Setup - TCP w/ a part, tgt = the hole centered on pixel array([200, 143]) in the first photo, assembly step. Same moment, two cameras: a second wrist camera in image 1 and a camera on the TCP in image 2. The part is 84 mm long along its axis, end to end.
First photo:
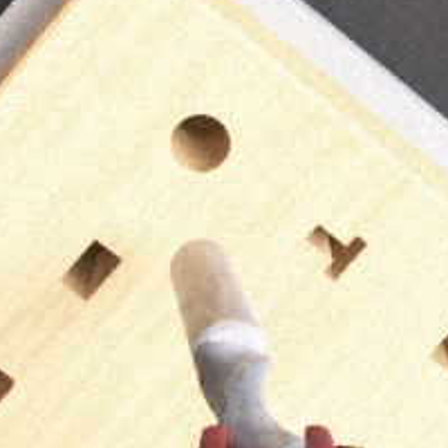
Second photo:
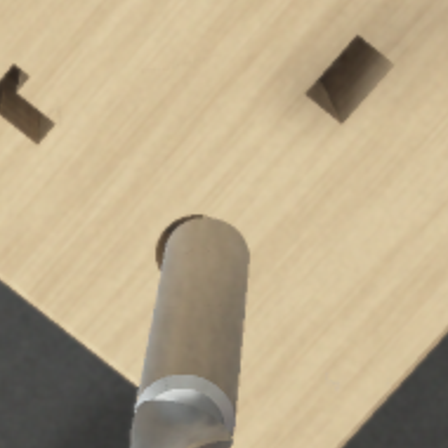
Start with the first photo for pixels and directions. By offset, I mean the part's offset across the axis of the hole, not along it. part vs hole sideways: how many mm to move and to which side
0.7 mm, left
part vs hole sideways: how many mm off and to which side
0.7 mm, right
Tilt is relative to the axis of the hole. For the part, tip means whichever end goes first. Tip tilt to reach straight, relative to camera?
5.5° toward the camera.
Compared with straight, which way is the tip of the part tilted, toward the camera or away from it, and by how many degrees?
Away from the camera, 5.5°
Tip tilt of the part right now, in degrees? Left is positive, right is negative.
+6.3°
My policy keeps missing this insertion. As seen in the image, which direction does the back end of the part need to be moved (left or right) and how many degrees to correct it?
Left, 6.3 degrees
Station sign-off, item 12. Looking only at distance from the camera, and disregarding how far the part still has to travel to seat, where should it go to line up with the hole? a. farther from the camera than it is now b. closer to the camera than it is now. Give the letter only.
b
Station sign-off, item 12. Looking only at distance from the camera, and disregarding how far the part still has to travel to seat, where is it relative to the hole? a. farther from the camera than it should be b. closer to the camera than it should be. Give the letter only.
a
